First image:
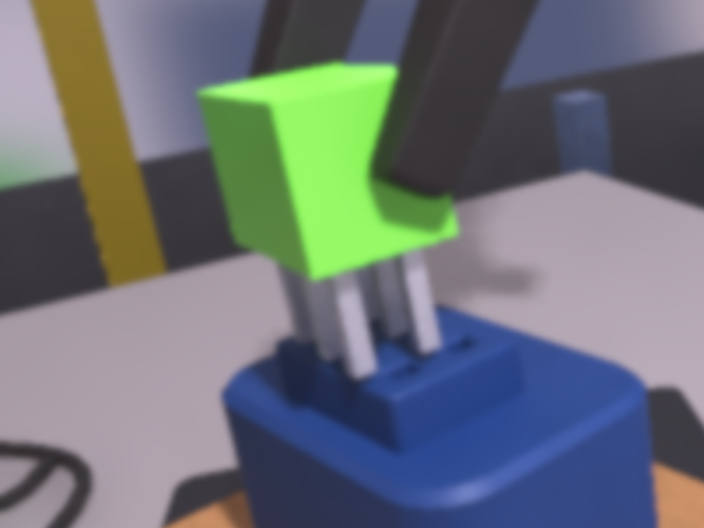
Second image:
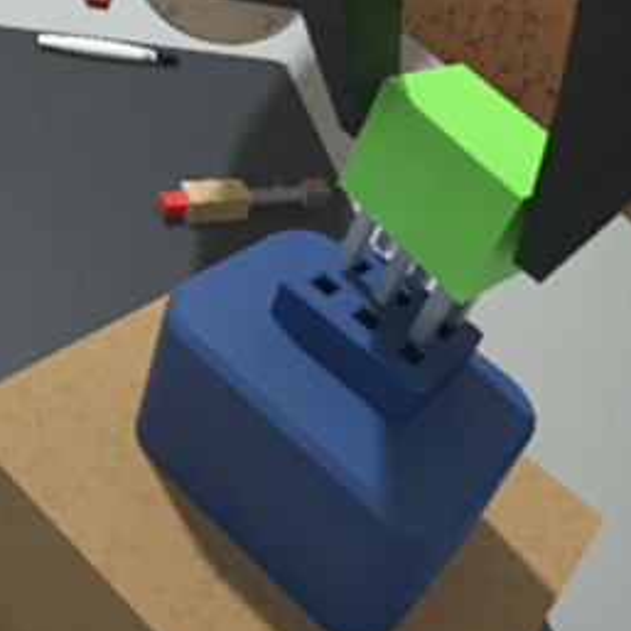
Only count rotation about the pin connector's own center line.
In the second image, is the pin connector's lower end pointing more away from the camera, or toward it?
away
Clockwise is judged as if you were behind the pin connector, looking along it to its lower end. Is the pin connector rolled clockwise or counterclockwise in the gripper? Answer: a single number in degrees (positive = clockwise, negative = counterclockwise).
8.3
